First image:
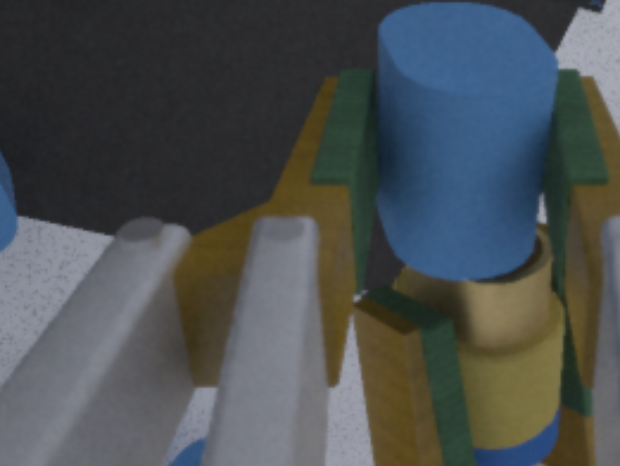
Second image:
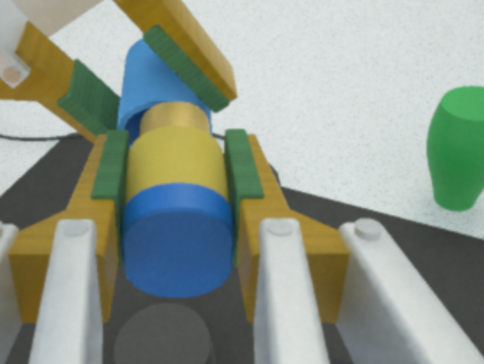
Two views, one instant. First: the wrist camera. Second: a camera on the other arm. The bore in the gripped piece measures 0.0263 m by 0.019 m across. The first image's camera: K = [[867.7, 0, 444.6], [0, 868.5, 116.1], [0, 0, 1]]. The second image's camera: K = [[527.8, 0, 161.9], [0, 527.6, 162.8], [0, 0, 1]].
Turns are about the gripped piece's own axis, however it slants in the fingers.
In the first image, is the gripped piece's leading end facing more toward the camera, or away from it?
Away
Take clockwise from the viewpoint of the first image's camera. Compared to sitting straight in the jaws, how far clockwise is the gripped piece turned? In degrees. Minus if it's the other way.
-16.0
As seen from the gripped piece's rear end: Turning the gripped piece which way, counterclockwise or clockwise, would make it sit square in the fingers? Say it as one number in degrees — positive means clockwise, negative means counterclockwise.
16.0
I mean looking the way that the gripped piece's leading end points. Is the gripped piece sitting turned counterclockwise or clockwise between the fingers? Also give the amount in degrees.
Counterclockwise, 16.0°
